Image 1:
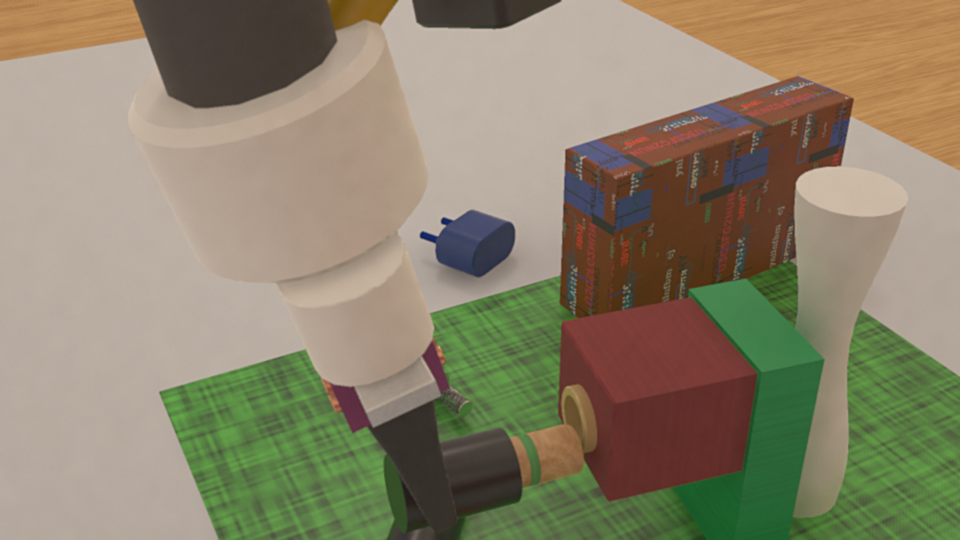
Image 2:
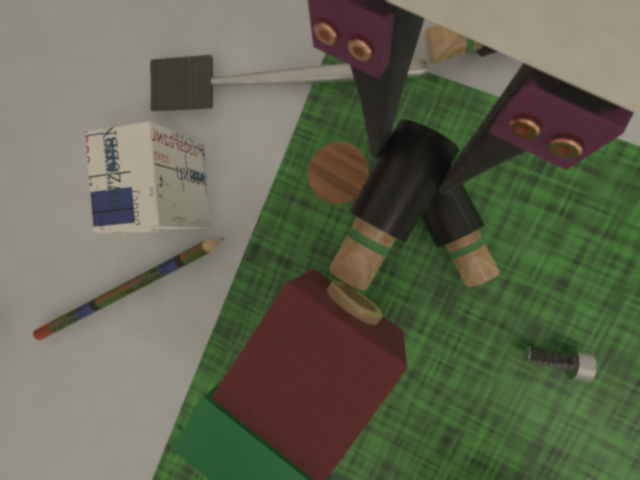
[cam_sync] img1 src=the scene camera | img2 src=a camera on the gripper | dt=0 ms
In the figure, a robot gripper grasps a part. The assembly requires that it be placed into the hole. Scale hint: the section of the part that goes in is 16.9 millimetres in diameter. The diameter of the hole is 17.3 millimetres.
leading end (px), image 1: (573, 448)
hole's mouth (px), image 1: (573, 420)
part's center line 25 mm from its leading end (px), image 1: (504, 465)
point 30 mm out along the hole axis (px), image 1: (488, 438)
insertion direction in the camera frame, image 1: [0.96, -0.16, 0.25]
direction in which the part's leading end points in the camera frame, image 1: [0.93, -0.18, 0.32]
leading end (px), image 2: (347, 279)
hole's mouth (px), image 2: (357, 297)
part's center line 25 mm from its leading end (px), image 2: (378, 224)
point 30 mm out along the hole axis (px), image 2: (402, 232)
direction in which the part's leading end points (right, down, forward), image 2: [-0.47, 0.87, 0.15]
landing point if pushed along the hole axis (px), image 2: (343, 284)
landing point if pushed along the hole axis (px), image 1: (580, 446)

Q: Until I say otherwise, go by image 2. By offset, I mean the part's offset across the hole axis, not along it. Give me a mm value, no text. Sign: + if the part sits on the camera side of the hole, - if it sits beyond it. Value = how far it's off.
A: -6

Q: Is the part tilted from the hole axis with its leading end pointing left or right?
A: right

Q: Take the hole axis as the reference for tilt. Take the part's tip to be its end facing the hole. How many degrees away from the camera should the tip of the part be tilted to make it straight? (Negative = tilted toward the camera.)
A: -2°

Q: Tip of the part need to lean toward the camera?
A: Yes
